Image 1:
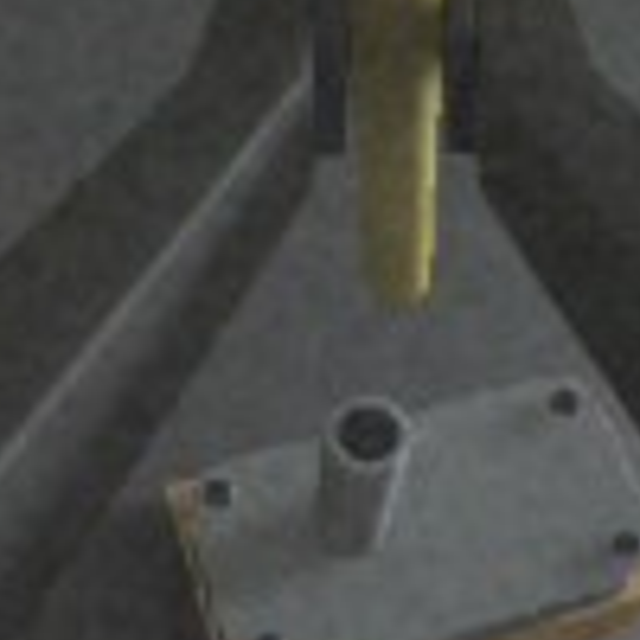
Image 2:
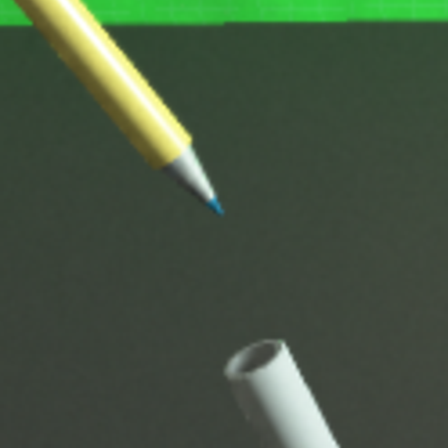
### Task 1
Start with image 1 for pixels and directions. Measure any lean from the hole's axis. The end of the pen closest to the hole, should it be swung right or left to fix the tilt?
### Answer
It should be swung left.

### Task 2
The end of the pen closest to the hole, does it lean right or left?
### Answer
It leans right.

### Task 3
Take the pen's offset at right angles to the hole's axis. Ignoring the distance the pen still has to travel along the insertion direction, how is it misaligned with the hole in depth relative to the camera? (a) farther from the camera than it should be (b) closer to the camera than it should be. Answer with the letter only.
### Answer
a

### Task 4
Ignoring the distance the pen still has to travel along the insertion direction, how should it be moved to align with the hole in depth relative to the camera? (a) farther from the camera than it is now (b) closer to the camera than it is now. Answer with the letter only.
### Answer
b

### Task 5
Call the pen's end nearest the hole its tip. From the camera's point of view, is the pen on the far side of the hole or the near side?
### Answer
The far side

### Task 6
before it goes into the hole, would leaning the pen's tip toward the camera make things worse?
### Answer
no
